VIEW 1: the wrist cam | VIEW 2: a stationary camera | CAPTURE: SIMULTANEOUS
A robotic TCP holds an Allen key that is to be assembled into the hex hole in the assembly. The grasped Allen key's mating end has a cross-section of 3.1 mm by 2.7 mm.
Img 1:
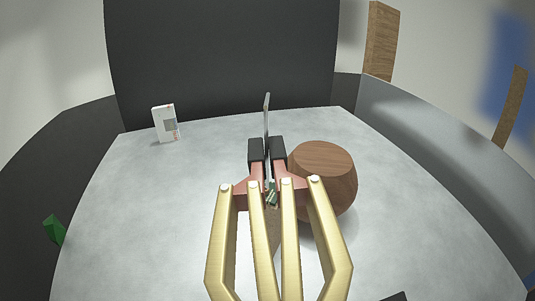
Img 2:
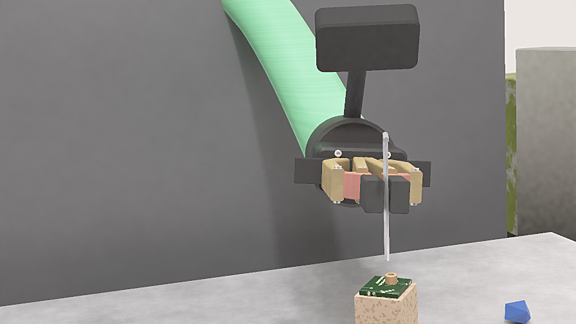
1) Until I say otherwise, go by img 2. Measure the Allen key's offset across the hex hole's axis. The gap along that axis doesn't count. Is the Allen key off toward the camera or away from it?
away
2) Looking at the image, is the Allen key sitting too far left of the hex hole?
Yes
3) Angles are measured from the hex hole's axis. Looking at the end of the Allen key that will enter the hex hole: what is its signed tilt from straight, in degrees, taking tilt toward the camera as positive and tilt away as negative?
2°
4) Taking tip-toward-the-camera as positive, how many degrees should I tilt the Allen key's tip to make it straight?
-2 degrees
